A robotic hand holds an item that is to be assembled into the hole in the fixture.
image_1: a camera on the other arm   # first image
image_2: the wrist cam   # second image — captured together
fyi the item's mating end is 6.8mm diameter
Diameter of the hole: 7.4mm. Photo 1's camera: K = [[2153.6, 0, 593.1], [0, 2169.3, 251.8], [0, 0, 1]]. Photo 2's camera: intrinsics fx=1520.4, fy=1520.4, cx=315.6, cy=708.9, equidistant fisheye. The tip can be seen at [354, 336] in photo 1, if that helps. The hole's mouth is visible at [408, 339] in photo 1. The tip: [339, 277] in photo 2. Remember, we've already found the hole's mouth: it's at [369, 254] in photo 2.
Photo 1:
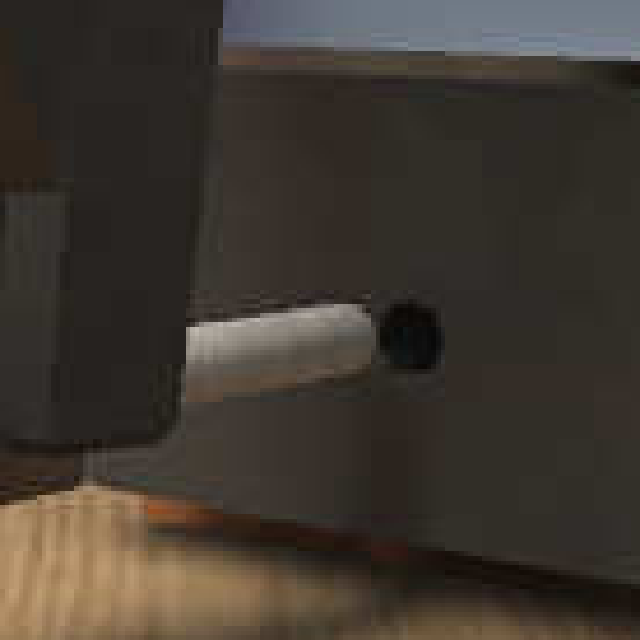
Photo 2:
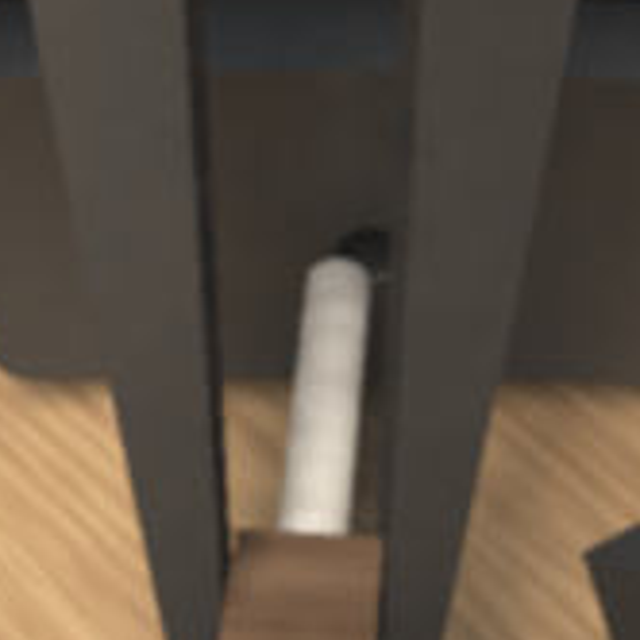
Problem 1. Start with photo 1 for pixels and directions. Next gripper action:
Tilt the item's back end 5° towards the camera, pivoting on its tip. Move the item 1.1 mm down in the image and 3.3 mm towards the camera. Then push it straight in.
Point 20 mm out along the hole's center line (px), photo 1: [279, 361]
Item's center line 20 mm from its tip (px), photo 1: [205, 363]
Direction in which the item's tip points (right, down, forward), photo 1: [0.58, -0.09, 0.81]
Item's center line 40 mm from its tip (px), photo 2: [308, 571]
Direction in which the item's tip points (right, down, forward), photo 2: [0.08, -0.87, 0.49]
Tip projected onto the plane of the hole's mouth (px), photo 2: [338, 252]
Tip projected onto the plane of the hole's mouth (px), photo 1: [380, 332]
